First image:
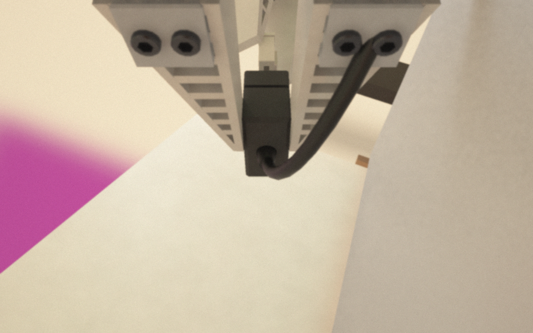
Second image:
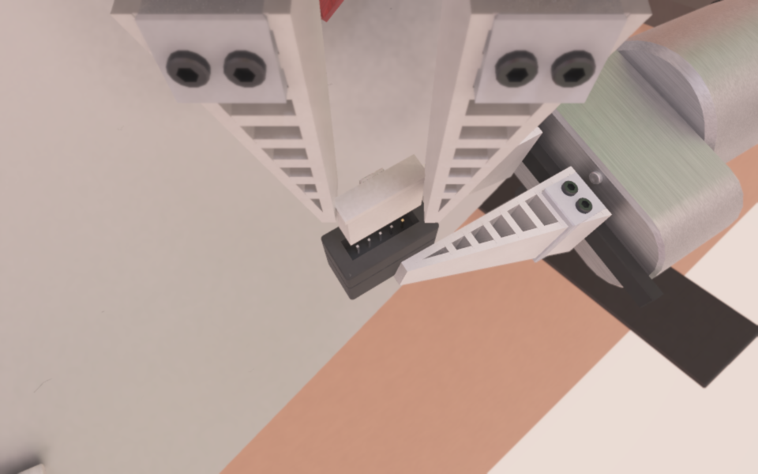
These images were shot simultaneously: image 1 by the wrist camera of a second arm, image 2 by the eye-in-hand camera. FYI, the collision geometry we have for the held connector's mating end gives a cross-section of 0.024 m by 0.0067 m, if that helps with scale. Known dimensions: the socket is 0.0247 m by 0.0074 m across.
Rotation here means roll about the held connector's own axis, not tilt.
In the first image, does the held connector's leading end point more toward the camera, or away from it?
toward

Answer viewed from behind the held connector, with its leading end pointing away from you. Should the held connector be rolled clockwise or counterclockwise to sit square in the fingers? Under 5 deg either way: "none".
clockwise

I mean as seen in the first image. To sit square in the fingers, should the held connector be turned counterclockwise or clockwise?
counterclockwise
